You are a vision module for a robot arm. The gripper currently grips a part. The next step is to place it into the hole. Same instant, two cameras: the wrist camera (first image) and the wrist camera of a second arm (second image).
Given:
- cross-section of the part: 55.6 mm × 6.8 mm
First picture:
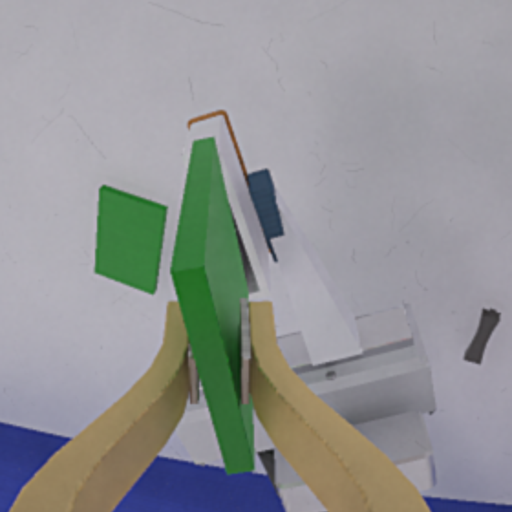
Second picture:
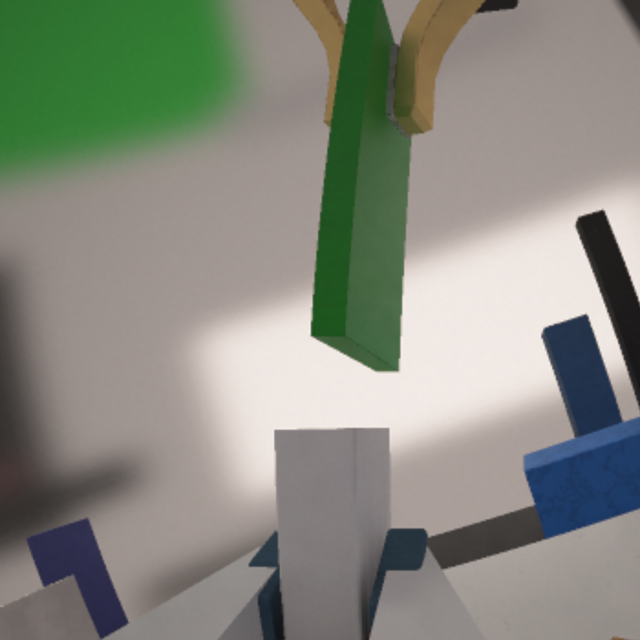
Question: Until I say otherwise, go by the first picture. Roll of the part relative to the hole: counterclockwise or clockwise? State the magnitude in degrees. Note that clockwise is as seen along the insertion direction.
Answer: 6° clockwise
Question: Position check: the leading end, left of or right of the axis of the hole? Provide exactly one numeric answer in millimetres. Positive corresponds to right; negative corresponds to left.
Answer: -2.4
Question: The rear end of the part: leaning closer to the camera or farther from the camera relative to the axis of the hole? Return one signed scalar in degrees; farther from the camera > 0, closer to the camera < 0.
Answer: -2
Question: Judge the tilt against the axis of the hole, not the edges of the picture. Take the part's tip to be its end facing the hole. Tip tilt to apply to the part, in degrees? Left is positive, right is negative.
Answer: -2°
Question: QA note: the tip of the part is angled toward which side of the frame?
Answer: Left
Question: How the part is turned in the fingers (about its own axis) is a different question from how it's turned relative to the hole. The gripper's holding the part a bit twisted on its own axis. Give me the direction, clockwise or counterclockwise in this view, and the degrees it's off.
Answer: Counterclockwise, 12°
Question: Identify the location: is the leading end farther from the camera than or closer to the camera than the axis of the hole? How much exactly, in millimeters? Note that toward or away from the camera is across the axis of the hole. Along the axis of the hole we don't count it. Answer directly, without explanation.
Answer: 11.5 mm closer
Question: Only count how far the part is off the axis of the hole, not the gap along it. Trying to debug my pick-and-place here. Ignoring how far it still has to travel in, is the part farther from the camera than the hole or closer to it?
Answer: Closer
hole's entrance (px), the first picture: (228, 228)
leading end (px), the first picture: (221, 218)
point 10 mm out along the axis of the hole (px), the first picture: (227, 241)
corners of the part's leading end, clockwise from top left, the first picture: (192, 140), (214, 136), (248, 290), (228, 293)
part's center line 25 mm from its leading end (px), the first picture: (220, 252)
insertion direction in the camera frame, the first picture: [0.05, -0.49, 0.87]
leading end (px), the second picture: (363, 358)
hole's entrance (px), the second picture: (346, 428)
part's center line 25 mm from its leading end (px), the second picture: (369, 256)
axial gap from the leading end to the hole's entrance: 16.4 mm
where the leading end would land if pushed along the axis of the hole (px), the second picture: (364, 428)
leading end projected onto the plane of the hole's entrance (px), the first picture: (224, 198)
